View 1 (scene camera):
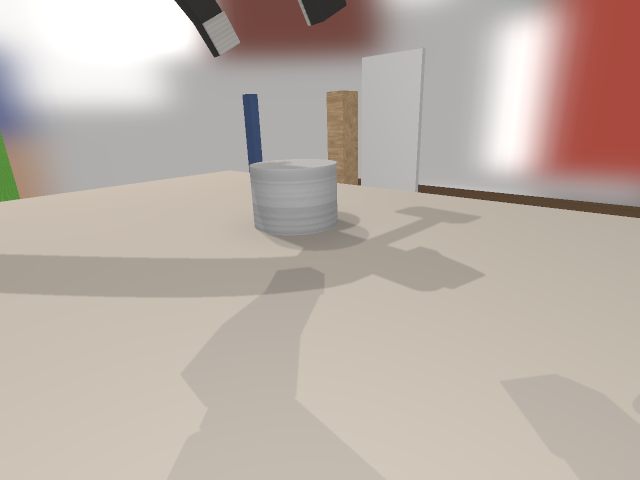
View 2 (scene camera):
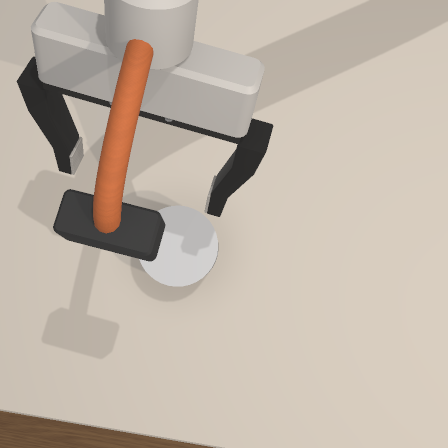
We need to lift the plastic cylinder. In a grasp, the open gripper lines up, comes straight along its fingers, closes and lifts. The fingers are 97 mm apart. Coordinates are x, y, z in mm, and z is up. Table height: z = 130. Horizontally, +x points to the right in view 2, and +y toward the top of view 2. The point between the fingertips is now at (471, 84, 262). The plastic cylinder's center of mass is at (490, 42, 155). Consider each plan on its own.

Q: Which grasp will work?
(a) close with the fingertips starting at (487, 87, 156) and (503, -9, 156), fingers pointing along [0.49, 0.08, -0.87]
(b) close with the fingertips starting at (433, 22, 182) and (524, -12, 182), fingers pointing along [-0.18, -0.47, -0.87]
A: (a)
